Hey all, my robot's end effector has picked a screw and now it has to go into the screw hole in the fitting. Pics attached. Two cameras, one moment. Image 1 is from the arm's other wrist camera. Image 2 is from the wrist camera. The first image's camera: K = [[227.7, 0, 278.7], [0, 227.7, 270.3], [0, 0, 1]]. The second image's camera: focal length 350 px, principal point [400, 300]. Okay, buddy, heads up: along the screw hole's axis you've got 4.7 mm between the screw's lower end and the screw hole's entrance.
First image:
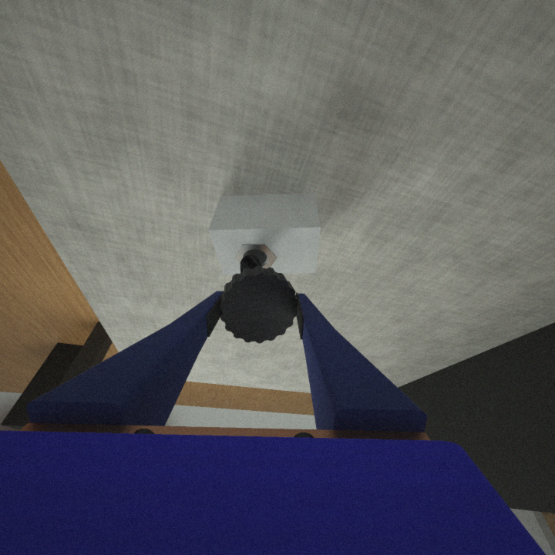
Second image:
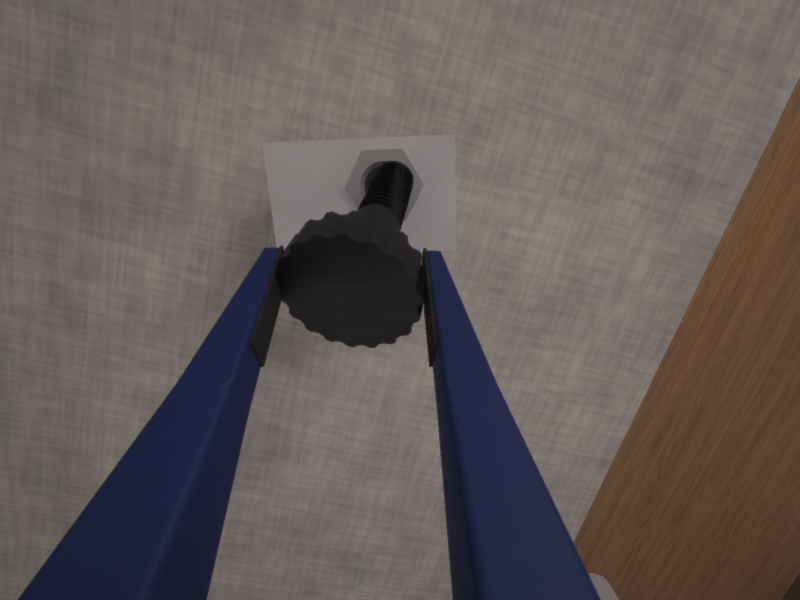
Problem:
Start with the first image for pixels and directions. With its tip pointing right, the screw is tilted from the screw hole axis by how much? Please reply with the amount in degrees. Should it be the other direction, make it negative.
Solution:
-7
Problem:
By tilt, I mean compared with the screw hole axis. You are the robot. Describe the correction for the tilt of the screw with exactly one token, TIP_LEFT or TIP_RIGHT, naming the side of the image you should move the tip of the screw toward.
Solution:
TIP_RIGHT
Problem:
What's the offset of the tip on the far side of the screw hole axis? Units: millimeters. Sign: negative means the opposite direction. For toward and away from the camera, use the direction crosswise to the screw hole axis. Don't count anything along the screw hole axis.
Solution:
4.0
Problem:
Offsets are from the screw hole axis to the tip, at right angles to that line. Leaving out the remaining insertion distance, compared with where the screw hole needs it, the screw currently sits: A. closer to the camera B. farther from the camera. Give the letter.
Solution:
B
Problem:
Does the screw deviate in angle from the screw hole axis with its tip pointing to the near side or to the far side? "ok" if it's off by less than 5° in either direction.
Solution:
Far side
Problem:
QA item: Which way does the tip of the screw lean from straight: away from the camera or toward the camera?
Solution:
The tip leans 30° away from the camera.
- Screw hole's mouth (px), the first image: [255, 258]
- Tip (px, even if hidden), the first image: [250, 264]
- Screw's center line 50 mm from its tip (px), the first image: [254, 284]
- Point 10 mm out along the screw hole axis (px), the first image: [254, 266]
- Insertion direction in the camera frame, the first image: [0.02, -0.75, 0.67]
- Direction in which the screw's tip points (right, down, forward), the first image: [-0.19, -0.33, 0.92]
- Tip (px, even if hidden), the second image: [395, 179]
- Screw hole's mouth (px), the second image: [384, 186]
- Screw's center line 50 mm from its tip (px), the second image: [374, 231]
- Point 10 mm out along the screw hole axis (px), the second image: [384, 185]
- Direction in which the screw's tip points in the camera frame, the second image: [0.16, -0.67, 0.73]
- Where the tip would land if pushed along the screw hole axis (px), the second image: [394, 180]
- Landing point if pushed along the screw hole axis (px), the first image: [250, 260]
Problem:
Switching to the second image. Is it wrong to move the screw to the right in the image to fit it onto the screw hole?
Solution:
Yes
